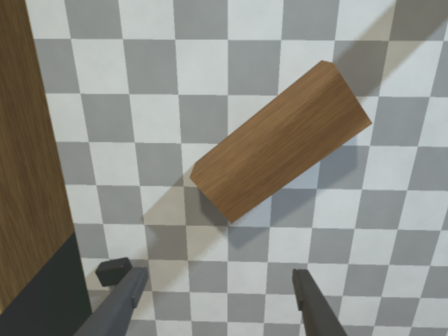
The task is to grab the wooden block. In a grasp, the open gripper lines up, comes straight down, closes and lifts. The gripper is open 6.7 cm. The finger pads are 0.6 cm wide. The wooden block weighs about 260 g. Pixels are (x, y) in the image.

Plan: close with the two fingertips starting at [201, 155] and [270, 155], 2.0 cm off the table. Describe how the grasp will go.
A finger hits the wooden block on the way in.
